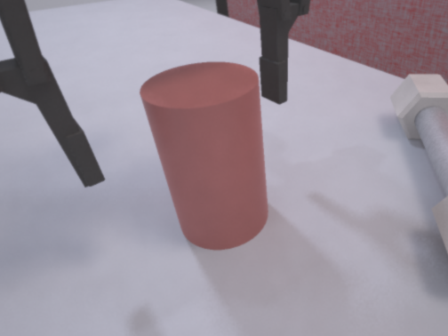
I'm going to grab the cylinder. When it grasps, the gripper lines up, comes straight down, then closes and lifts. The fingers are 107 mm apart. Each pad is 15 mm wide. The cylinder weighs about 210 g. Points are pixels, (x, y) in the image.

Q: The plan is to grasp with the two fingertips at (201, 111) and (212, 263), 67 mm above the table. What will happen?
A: A finger hits the cylinder on the way in.
